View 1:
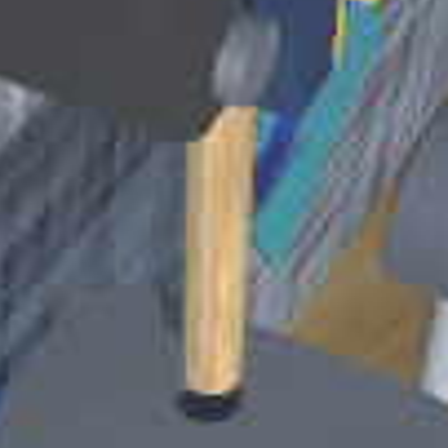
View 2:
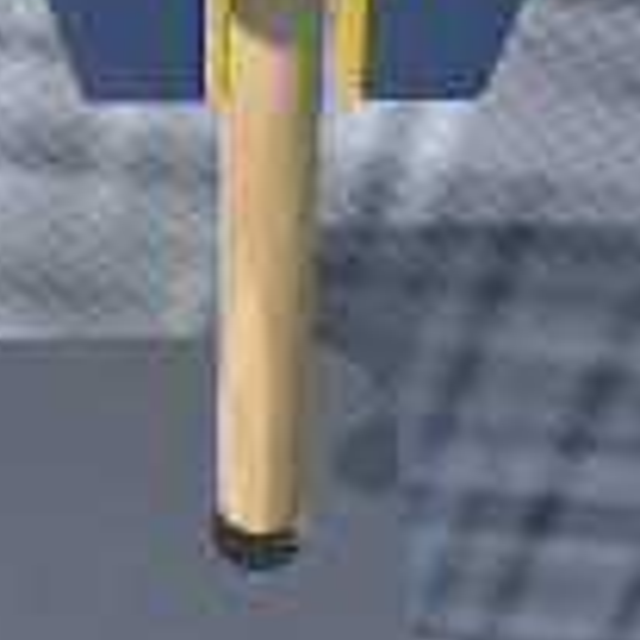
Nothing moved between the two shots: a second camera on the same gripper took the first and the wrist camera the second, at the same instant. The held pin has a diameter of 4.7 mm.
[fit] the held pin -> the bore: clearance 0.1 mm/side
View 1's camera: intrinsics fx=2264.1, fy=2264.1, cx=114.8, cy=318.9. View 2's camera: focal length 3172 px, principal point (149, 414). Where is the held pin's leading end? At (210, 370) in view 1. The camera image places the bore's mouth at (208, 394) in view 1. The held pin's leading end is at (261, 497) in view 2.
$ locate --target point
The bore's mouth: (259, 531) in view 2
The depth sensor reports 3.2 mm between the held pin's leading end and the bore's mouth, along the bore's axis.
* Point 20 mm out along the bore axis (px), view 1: (215, 224)
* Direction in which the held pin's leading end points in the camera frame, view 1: [0.01, 0.63, 0.78]
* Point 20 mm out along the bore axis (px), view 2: (266, 291)
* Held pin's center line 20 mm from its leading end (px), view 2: (268, 250)
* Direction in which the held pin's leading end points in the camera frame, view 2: [0.01, 0.63, 0.78]
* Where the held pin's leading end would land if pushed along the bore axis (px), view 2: (260, 532)
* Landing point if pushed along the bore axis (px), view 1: (209, 395)
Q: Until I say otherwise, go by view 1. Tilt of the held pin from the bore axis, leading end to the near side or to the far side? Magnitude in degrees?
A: 0°
